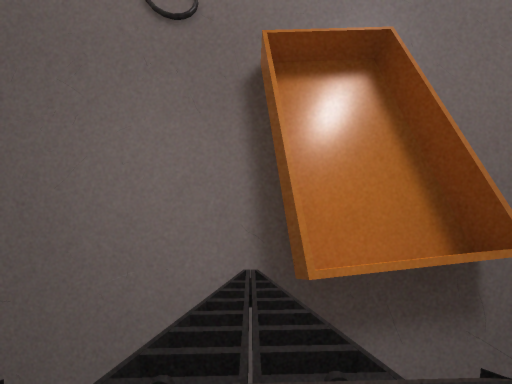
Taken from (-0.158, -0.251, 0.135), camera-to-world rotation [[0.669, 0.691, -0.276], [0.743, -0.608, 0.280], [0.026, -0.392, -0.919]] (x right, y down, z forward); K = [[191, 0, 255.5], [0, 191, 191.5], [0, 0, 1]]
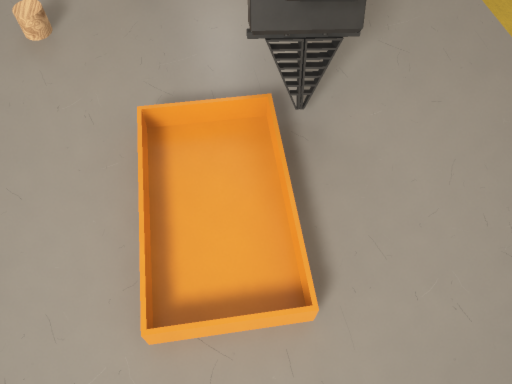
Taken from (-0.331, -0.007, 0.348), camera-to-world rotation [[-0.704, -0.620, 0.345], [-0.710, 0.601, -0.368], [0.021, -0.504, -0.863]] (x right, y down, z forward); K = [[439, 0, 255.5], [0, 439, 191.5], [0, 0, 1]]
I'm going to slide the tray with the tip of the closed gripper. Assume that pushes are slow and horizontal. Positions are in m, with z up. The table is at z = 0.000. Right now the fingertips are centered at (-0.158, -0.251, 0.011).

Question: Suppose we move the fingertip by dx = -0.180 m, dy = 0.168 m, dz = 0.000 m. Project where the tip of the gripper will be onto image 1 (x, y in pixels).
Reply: (257, 30)

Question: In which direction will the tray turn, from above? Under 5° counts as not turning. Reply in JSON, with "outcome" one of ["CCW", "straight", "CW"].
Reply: {"outcome": "straight"}
